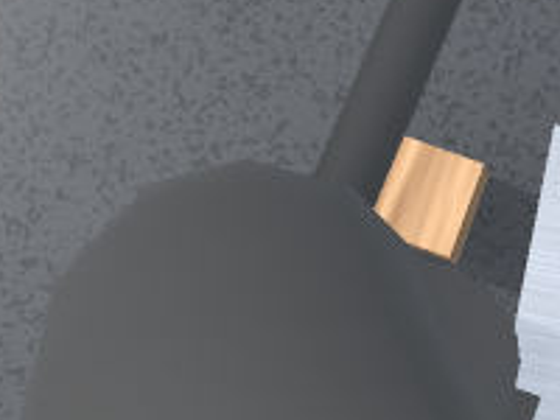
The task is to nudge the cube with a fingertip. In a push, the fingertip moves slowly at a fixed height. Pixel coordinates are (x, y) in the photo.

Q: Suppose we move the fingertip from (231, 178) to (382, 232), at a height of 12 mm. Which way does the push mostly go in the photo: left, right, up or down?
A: right

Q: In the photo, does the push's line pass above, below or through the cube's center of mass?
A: Below it

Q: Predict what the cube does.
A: It slides, and turns counterclockwise by about 45° (seen from above).
